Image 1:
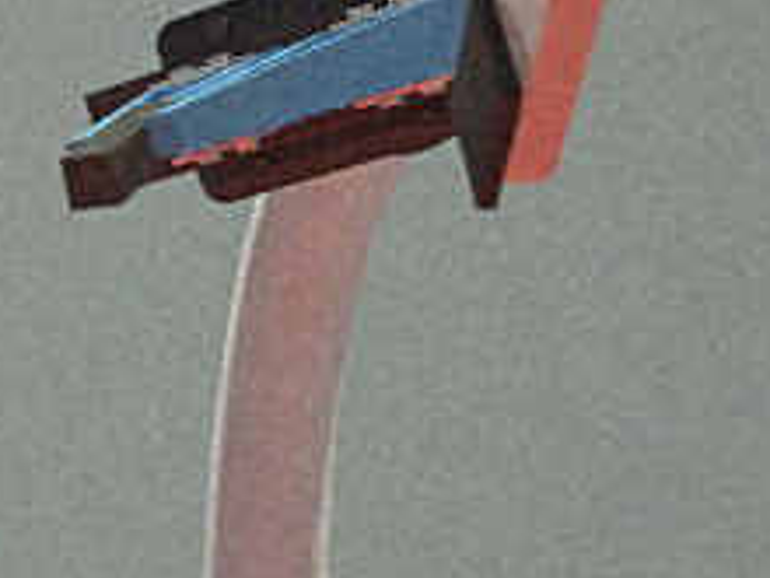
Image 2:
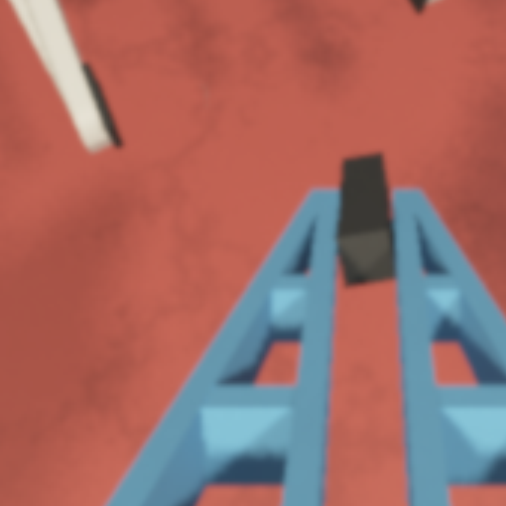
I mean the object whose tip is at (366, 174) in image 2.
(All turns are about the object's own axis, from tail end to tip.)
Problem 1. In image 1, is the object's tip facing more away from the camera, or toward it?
Toward
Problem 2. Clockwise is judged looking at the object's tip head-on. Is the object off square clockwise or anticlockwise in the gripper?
Clockwise
